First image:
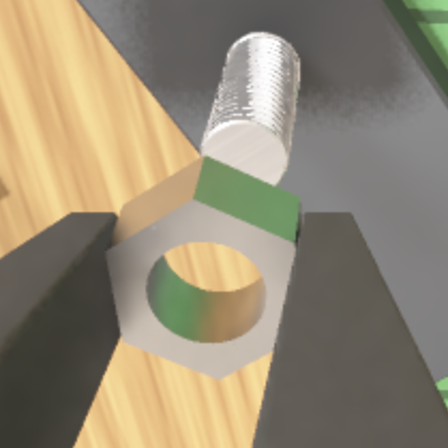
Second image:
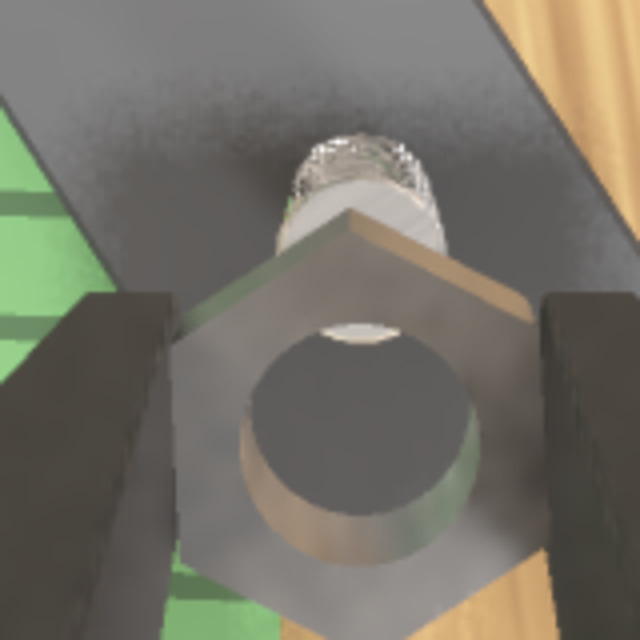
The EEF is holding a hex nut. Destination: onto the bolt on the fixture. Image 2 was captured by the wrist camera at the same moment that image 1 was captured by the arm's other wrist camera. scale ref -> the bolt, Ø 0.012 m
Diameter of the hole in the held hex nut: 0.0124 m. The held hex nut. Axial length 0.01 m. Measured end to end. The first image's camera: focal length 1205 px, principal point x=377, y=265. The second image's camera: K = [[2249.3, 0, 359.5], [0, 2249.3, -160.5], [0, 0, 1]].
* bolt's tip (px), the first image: x=243, y=160
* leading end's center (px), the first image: x=217, y=244
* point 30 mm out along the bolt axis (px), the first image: x=218, y=281
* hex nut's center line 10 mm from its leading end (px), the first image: x=206, y=293
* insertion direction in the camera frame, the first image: [0.00, -0.52, 0.85]
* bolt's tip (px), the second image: x=361, y=259
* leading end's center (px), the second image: x=359, y=404
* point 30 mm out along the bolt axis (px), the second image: x=361, y=336
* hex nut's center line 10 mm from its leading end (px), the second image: x=359, y=444
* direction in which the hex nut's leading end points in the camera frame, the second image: [0.00, 0.04, 1.00]
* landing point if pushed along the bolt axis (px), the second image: x=359, y=317
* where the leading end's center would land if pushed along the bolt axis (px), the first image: x=242, y=133
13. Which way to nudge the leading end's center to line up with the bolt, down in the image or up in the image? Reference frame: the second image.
up
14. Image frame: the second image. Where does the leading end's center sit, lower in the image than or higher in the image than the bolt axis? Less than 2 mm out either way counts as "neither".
lower
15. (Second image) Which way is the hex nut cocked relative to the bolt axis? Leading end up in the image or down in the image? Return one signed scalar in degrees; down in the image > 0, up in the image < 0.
0
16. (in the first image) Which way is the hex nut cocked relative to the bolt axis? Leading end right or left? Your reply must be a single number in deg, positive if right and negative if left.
0
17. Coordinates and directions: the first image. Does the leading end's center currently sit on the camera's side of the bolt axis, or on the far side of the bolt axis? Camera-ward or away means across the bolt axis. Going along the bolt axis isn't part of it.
camera's side
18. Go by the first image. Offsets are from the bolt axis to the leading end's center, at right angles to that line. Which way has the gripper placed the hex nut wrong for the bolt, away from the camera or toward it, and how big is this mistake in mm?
Toward the camera, 3.9 mm.
